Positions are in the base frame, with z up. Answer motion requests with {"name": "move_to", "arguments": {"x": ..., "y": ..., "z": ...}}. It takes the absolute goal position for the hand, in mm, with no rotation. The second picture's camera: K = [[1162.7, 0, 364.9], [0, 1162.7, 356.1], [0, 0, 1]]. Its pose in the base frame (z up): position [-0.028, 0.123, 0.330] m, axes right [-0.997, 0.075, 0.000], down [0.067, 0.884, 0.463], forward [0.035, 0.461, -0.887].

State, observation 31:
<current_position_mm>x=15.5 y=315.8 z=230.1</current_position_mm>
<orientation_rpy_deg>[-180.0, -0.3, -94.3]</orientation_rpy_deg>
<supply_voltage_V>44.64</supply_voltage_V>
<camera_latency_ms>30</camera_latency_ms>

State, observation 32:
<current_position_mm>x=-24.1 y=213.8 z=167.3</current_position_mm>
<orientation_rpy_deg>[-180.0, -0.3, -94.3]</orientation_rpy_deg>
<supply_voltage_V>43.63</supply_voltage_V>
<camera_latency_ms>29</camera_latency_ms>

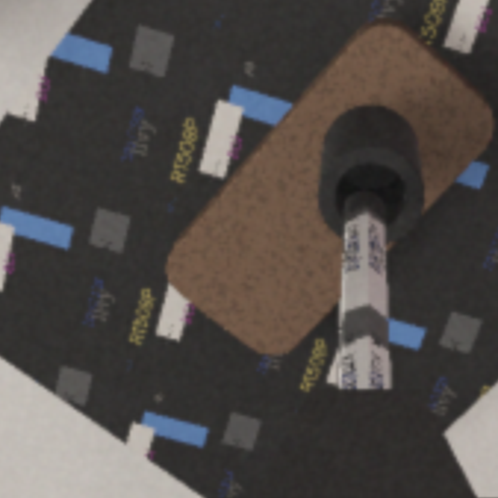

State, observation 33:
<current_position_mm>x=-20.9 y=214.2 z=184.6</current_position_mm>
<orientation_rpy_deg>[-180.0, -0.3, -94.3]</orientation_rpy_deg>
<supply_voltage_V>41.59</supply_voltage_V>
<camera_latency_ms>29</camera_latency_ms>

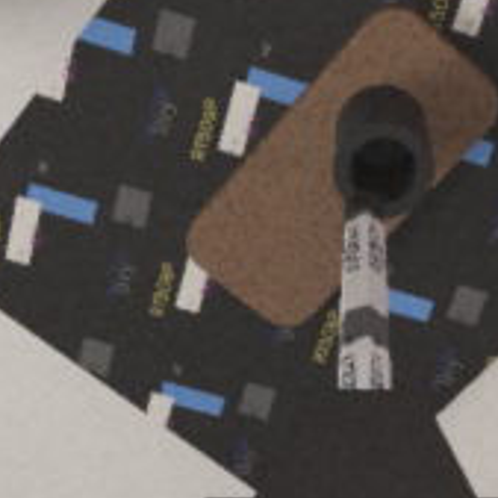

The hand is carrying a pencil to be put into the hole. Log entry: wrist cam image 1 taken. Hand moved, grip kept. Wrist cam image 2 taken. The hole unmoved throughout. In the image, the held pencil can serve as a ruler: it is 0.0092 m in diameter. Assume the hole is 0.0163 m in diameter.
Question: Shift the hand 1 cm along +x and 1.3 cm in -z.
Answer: {"name": "move_to", "arguments": {"x": -10.9, "y": 214.2, "z": 171.6}}
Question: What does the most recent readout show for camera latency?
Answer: 29 ms
